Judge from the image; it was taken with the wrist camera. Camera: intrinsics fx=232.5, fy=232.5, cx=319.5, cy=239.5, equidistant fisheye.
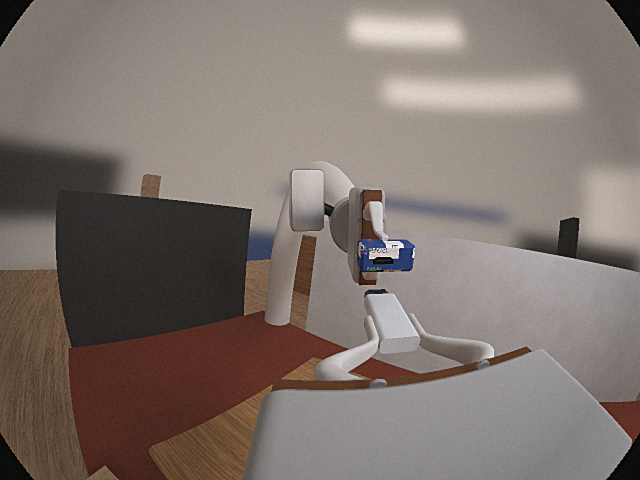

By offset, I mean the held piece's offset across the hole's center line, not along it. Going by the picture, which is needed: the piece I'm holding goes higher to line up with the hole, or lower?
higher
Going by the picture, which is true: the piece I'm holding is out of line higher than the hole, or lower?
lower
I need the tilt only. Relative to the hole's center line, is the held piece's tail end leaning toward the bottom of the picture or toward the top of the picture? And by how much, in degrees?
down, 1°
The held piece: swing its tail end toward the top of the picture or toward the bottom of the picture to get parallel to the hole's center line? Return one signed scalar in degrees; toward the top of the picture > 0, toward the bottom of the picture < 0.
1
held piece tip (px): [376, 292]
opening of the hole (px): [383, 260]
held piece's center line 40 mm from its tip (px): [395, 333]
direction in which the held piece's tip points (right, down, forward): [0.00, -0.25, 0.97]
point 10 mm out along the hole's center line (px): [387, 265]
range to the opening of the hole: 15.9 cm
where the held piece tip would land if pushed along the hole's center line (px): [367, 276]
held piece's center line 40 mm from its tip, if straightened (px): [395, 332]
